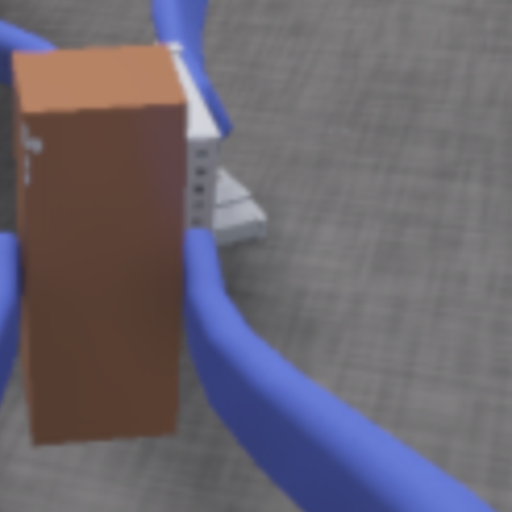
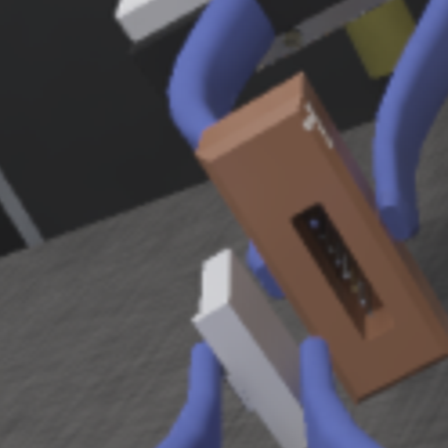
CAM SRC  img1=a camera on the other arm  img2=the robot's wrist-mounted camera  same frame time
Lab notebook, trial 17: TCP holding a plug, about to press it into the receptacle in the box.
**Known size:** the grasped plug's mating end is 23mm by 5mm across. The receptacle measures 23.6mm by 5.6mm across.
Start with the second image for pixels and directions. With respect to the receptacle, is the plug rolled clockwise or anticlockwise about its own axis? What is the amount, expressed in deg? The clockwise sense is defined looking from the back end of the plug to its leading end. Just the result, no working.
2° anticlockwise

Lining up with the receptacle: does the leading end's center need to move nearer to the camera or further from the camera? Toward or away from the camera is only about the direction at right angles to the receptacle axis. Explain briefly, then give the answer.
The second image: leading end at (256, 313), receptacle at (342, 272)
The first image: leading end at (197, 214), receptacle at (83, 231)
Let g be the gap along the axis, d the offset away from the second image's camera, and s the offset to the right in the second image
s ≈ -13.1 mm
In the second image it looks 5.7 mm out along the axis: 0.35 g + 0.93 d + 0.08 s = 5.7
In the first image it looks -1.0 mm out along the axis: 0.57 g - 0.76 d - 0.31 s = -1.0
Solving: g = 0.5 mm, d = 7.1 mm
Answer: Nearer

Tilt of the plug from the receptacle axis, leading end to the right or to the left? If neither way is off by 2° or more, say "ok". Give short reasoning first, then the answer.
Leading end at (256, 313)
20 mm back along its center line: (258, 366)
If it were straight, that would be at (250, 367)
The difference has a component of 7.9 px to the right
At about 7.07 px/mm, that's 7.9 / 7.07 = 1.1 mm
Its back end leans asin(1.1 / 20) = 3° that way, so its leading end points to the left
Answer: Left

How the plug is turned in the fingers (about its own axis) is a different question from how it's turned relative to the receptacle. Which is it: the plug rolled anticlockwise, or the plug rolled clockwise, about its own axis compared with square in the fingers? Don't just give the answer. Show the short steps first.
Across its leading end, its midline runs from (243, 321) to (270, 305)
Square in the fingers, that would run from (240, 314) to (272, 313)
So it's rolled about 30° anticlockwise
Answer: Anticlockwise
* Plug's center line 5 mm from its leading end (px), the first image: (188, 194)
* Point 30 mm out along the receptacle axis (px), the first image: (58, 116)
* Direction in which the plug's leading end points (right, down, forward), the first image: [0.18, 0.49, -0.85]
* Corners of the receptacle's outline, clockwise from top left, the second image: (287, 218), (319, 200), (396, 325), (365, 342)
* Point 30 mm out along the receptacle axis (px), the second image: (346, 352)
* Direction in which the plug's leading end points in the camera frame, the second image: [-0.01, -0.34, 0.94]
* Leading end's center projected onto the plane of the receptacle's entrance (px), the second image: (256, 312)
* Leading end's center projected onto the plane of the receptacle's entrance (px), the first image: (197, 216)
